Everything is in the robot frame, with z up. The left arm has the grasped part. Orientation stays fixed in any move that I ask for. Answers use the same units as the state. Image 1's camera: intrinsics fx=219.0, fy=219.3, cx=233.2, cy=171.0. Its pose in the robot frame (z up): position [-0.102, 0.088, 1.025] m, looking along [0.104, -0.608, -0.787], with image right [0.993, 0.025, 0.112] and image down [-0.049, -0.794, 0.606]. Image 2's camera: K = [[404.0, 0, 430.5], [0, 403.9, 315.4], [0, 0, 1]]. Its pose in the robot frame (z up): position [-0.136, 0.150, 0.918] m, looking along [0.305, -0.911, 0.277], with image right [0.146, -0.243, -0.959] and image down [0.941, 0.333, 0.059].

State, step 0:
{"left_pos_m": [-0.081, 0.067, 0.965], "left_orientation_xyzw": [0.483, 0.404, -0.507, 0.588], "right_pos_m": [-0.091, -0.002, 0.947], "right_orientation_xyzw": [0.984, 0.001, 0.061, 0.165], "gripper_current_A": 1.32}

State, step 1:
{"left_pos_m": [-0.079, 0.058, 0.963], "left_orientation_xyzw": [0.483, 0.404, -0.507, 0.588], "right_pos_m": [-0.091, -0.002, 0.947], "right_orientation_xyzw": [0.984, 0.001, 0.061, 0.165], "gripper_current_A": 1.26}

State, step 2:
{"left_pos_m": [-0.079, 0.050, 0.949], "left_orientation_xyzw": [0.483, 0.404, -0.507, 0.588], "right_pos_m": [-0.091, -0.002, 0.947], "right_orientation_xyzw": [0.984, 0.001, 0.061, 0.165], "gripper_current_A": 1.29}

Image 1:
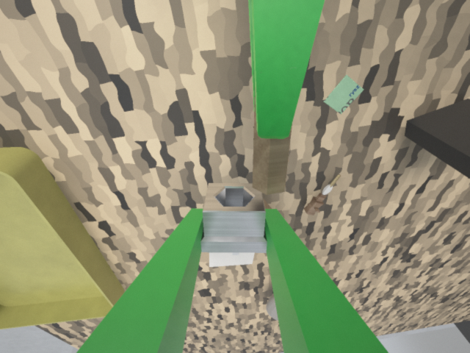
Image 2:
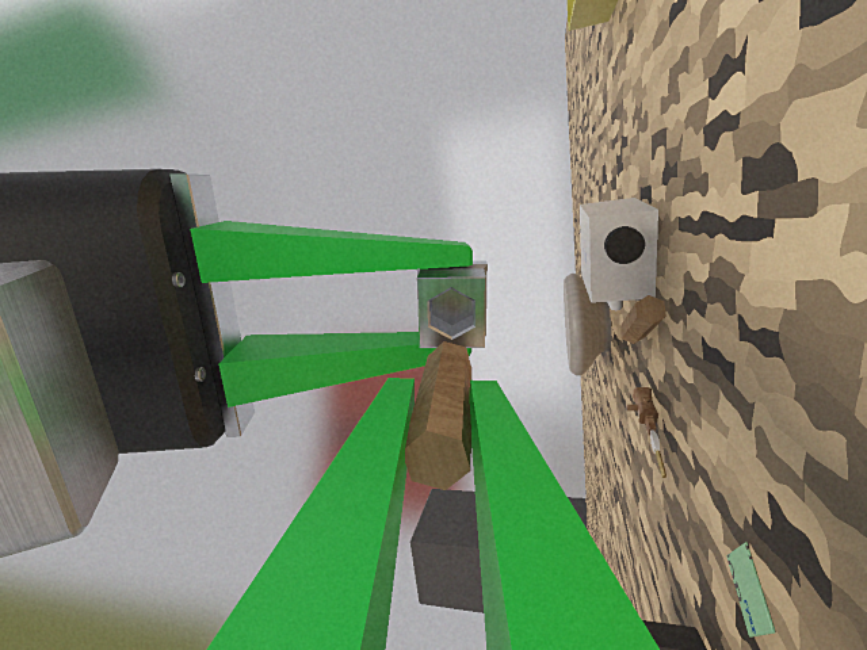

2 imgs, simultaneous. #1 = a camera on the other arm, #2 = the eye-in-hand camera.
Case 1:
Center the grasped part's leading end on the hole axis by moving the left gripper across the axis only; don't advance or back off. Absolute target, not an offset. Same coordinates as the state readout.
[-0.095, 0.050, 0.947]
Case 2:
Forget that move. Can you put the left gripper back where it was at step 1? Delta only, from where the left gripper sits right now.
[0.000, 0.008, 0.014]
